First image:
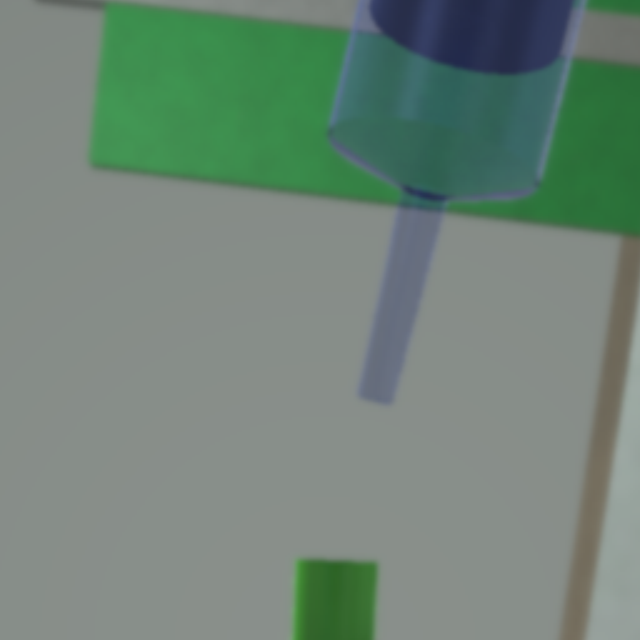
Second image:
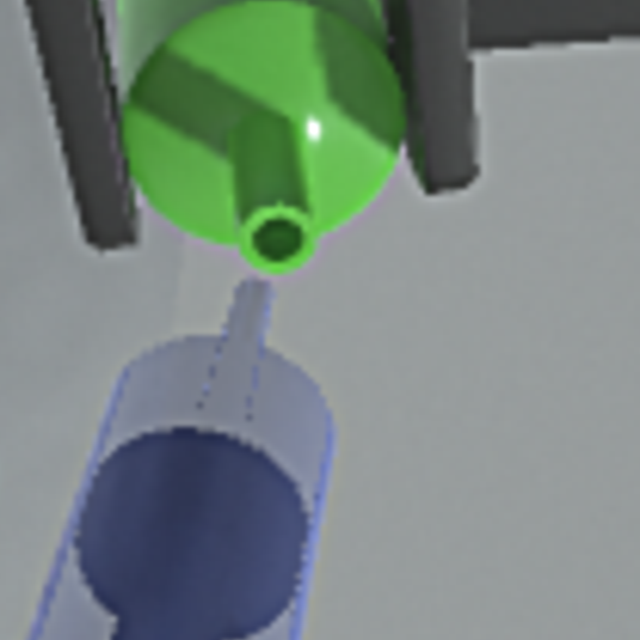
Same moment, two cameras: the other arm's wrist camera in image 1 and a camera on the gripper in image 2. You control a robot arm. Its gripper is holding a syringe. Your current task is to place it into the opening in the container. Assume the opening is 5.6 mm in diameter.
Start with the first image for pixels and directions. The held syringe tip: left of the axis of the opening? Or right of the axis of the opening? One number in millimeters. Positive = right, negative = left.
3
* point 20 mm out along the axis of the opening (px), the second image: (292, 346)
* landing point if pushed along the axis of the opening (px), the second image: (245, 212)
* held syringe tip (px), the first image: (374, 400)
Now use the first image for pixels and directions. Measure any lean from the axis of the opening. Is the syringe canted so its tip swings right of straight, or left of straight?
Left
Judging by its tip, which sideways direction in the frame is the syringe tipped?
Left
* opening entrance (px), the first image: (337, 560)
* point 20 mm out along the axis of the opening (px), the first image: (346, 361)
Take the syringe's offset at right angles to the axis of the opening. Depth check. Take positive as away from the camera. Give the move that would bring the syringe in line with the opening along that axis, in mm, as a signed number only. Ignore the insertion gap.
+4
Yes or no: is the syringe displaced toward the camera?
Yes
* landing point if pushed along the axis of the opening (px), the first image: (367, 561)
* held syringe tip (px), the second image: (255, 293)
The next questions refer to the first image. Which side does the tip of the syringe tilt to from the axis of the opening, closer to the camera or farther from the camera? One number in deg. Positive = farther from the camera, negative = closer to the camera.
2
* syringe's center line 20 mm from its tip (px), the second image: (224, 410)
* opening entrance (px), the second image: (277, 240)
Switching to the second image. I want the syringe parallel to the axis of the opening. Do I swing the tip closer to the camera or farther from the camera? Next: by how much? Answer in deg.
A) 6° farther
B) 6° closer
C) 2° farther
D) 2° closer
D
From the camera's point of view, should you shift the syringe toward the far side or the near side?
The far side
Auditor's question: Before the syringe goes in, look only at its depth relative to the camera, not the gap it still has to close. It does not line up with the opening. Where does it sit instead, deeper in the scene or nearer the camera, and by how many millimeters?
Nearer the camera, 4 mm
